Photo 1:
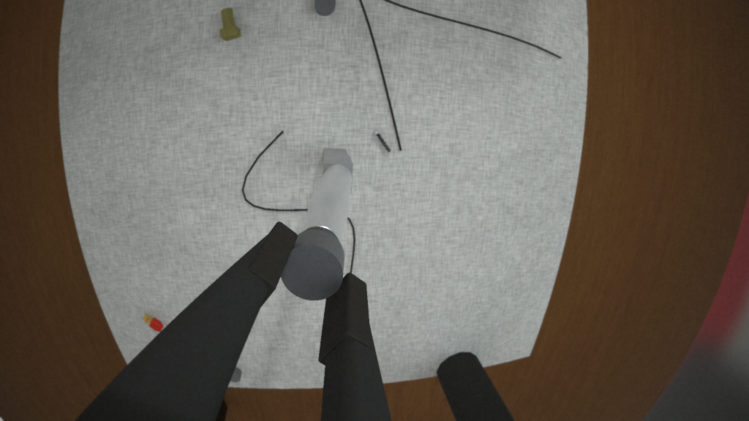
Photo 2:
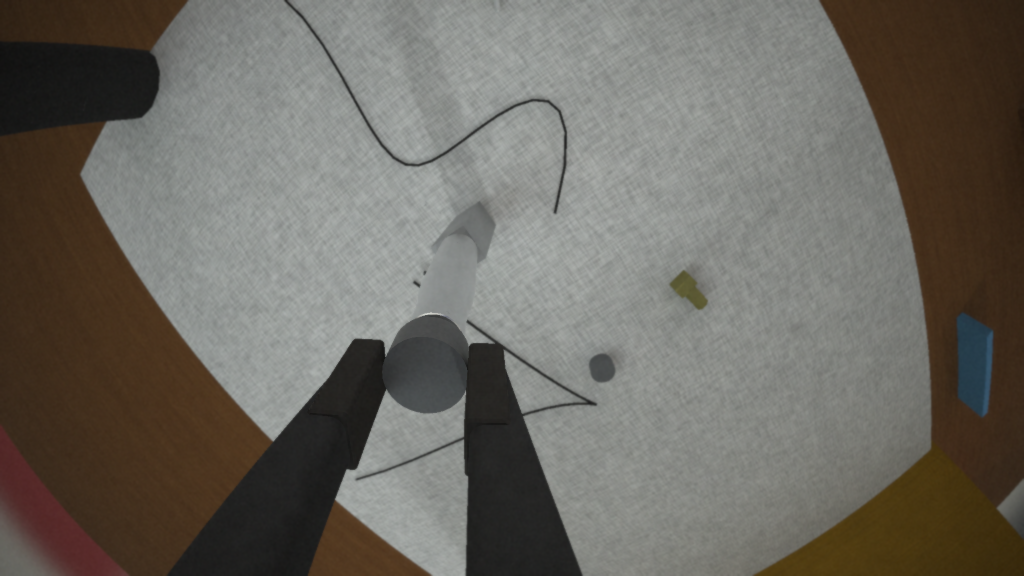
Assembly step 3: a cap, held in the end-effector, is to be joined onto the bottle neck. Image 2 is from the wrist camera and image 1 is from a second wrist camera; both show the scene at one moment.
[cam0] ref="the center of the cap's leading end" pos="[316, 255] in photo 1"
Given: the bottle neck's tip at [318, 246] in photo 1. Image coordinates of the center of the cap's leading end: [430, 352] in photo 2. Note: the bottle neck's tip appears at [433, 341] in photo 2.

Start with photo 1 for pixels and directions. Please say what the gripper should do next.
It's lined up and straight, so slide it straight on.
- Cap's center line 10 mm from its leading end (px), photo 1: [312, 269]
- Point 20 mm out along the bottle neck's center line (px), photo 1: [311, 272]
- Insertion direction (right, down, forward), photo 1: [-0.05, -0.31, 0.95]
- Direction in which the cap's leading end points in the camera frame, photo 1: [-0.05, -0.31, 0.95]
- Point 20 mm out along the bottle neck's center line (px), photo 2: [425, 375]
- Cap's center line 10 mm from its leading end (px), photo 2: [426, 370]
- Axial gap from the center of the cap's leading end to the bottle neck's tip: 7.6 mm
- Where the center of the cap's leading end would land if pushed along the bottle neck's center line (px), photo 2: [433, 341]
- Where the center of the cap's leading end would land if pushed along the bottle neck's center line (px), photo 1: [318, 246]
